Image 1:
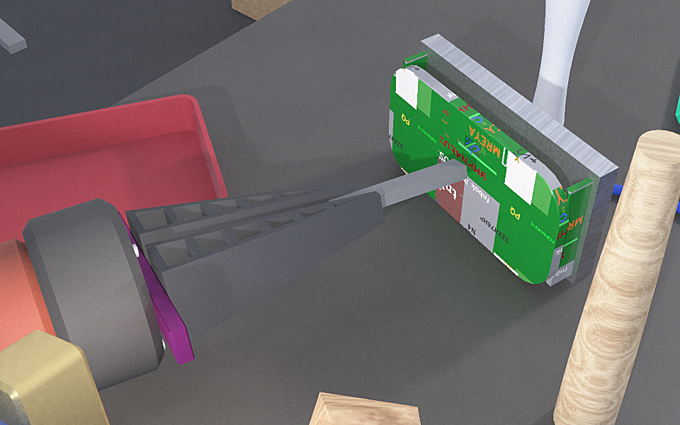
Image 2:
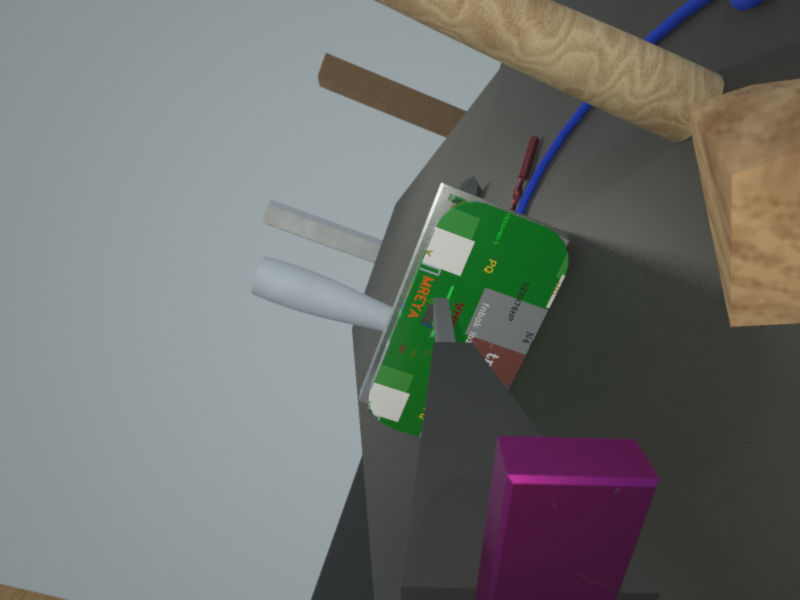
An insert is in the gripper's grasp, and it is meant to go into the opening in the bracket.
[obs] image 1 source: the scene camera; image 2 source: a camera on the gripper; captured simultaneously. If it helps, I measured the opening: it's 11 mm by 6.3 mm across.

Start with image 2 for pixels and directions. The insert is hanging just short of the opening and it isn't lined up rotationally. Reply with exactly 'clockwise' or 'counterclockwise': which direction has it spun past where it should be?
counterclockwise
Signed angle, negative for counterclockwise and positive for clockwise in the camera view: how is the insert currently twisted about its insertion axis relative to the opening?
-20°
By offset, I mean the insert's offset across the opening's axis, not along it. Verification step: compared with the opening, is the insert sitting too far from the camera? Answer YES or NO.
NO
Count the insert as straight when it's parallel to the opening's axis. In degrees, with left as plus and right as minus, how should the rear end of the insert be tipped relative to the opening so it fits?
-5°
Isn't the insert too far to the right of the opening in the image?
Yes
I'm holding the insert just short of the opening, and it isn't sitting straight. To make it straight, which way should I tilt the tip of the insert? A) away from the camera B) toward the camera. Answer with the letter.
A
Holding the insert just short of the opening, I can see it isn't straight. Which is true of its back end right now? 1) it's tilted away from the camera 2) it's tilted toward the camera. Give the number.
1
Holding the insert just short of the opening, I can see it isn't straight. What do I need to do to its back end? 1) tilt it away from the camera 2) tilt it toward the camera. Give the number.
2
